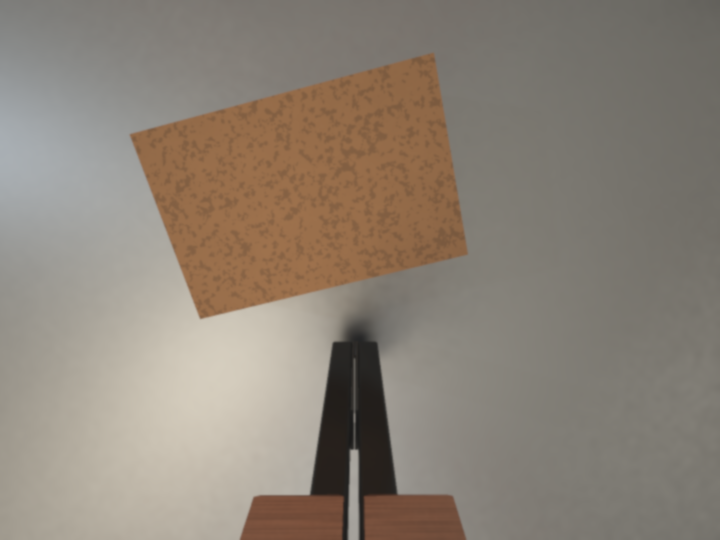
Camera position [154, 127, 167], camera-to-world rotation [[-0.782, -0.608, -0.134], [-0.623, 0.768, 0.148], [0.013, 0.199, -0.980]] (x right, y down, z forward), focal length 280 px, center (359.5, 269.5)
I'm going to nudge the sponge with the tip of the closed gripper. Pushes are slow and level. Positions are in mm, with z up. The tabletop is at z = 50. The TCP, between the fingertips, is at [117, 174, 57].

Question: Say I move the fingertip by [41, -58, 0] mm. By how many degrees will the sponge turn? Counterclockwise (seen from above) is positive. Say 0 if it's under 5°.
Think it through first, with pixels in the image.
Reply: The push goes from [354, 356] to [366, 182].
In the image, it goes mostly up.
The center of mass is at [313, 199].
The push's line passes right of the center of mass.
Pushing up, right of the center of mass, turns it counterclockwise.
Answer: 29
